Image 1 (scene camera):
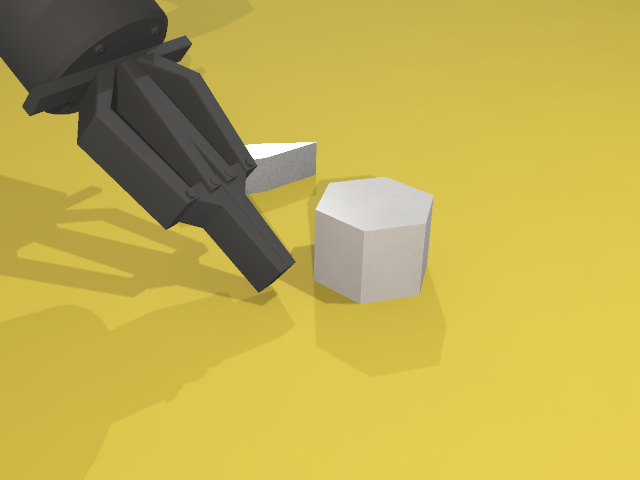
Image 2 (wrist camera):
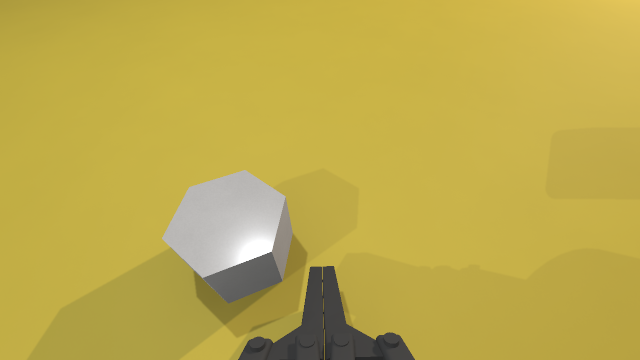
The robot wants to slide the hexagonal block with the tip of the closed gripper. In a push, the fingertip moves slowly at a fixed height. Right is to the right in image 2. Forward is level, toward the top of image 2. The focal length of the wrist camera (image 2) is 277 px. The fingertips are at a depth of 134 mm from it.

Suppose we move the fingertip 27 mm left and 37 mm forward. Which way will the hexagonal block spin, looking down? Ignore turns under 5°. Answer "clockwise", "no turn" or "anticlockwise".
anticlockwise
